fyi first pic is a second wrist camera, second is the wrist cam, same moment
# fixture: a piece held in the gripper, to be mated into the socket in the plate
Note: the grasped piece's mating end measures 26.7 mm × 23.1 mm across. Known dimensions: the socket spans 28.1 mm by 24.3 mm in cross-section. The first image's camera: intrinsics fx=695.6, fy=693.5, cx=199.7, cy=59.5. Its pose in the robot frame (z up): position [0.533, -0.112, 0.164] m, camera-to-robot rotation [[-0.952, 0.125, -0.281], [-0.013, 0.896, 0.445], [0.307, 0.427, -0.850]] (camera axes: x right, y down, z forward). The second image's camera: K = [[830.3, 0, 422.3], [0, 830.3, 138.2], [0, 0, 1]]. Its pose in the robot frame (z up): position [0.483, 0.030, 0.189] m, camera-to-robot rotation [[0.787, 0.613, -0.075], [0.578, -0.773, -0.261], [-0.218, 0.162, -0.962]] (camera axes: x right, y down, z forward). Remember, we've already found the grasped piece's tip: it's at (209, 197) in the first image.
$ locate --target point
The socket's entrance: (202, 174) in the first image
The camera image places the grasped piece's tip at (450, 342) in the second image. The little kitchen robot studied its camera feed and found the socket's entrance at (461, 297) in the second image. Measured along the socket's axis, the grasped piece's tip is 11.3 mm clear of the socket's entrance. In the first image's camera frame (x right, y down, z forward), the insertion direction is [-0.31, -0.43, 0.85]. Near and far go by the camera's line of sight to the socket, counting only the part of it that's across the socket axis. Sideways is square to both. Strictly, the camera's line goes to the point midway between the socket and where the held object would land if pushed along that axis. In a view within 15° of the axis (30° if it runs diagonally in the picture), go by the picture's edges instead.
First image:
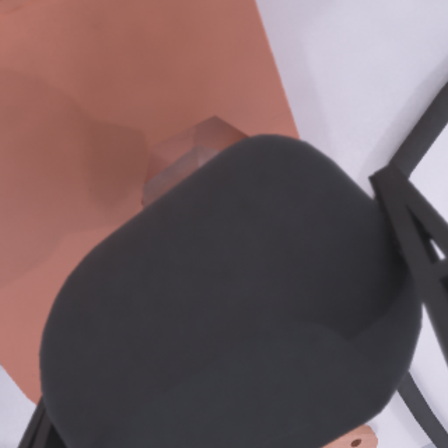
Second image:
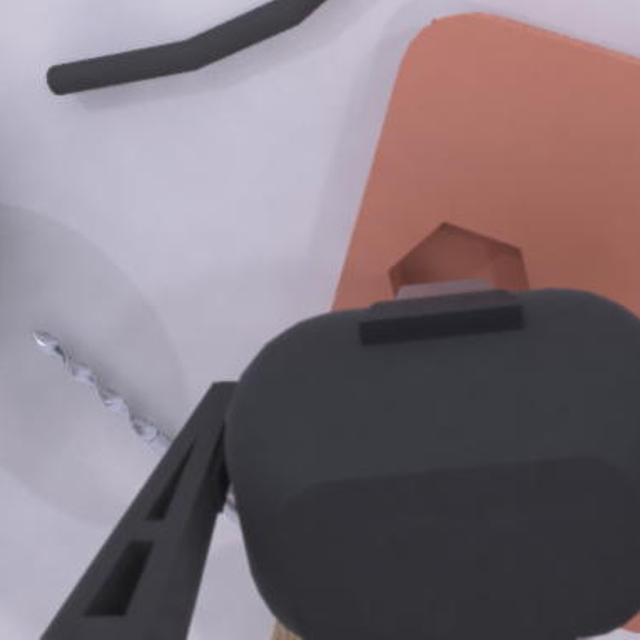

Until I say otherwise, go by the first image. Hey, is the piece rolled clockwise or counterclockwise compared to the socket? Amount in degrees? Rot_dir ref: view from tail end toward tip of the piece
Counterclockwise, 22°

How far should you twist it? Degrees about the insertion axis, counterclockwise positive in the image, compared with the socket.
-22

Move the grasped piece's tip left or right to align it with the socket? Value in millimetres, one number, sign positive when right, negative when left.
1

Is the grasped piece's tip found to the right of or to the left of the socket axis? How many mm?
Left, 1 mm

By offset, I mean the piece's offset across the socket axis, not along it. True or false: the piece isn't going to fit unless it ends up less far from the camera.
False

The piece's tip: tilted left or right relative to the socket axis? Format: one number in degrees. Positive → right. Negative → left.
14
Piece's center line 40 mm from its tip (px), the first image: (232, 381)
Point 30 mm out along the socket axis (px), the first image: (257, 273)
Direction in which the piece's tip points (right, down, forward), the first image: [-0.07, -0.48, 0.88]
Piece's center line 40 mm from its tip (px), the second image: (461, 518)
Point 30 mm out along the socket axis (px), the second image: (425, 371)
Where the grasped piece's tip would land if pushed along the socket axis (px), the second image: (462, 317)
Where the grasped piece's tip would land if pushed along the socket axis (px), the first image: (192, 164)

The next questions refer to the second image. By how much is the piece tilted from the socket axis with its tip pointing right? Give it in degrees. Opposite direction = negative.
-14
